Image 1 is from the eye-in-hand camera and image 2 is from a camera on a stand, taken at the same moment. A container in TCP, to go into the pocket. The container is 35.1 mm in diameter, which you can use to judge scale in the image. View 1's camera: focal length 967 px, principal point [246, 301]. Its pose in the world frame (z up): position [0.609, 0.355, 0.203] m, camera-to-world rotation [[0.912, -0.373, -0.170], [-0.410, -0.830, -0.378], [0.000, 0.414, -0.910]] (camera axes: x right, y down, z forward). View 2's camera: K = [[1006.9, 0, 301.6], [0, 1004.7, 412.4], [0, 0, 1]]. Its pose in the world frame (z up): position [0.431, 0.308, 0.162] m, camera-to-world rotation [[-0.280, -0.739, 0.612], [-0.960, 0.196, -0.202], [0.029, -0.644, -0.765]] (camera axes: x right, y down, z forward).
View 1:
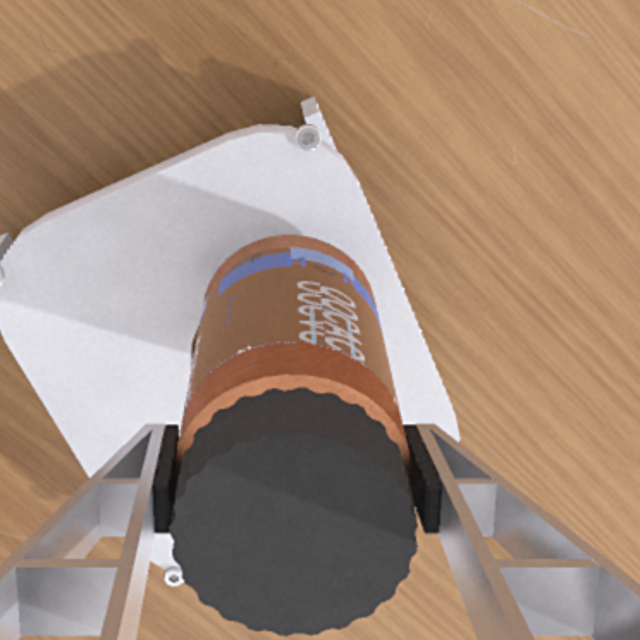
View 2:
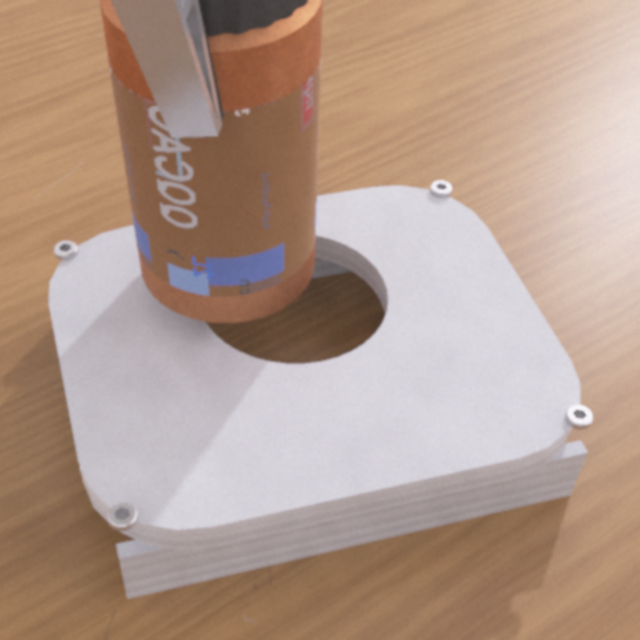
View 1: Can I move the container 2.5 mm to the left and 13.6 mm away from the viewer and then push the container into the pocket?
Yes. It's already straight, so go ahead.
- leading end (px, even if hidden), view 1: [288, 312]
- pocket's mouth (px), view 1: [280, 362]
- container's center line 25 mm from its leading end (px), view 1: [290, 370]
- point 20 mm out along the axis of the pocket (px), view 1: [284, 411]
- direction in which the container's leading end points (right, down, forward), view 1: [0.03, -0.40, 0.91]
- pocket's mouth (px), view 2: [293, 294]
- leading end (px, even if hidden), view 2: [228, 267]
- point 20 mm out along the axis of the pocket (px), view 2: [296, 217]
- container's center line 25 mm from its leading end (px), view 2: [222, 167]
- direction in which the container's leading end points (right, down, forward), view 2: [-0.01, 0.62, 0.78]
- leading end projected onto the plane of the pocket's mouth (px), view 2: [228, 282]
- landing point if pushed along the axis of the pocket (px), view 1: [288, 304]
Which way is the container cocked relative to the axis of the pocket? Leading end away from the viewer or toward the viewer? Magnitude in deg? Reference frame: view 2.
2 deg away
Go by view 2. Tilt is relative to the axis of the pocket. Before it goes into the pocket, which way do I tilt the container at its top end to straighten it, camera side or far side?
Far side
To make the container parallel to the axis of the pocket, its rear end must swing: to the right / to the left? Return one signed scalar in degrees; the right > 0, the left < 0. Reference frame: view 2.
1
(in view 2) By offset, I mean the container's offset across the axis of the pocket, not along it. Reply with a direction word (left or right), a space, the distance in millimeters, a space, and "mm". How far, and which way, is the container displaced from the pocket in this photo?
left 13.3 mm
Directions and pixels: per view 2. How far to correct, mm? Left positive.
-13.3 mm
